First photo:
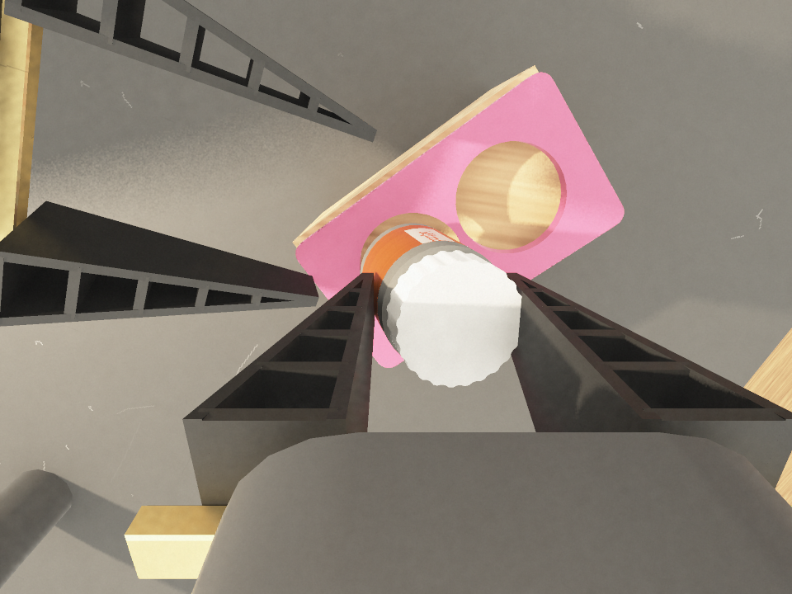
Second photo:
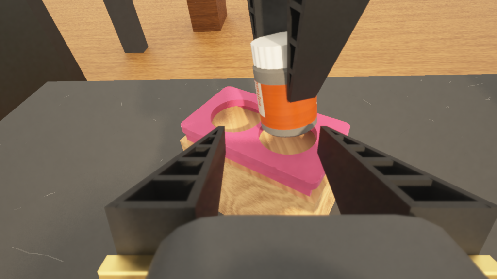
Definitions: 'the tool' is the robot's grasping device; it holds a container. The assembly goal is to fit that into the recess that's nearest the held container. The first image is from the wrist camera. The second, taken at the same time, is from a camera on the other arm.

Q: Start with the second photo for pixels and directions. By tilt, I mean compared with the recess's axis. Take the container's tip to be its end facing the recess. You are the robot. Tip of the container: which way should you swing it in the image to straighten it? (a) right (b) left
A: b
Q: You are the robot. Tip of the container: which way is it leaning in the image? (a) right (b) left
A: a
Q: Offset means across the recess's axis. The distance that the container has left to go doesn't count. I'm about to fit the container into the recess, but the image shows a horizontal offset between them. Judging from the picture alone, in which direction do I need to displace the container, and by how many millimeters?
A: Left, 0.8 mm.
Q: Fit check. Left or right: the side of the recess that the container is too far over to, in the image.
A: Right
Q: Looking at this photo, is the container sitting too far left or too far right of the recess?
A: It's sitting too far right.
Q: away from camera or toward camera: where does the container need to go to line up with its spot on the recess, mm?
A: away from camera, 1.5 mm
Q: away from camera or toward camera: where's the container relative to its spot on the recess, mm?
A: toward camera, 1.5 mm
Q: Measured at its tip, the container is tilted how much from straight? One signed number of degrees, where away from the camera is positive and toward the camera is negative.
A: -11°
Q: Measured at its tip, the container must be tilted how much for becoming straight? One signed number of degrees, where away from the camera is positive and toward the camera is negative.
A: +11°
